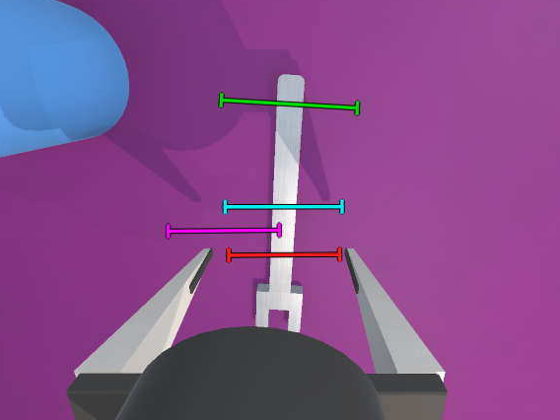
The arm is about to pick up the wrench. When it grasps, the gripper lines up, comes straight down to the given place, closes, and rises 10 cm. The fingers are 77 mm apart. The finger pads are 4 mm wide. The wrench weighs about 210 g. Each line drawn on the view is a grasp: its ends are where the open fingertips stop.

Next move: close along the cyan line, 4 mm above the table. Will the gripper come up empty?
No.
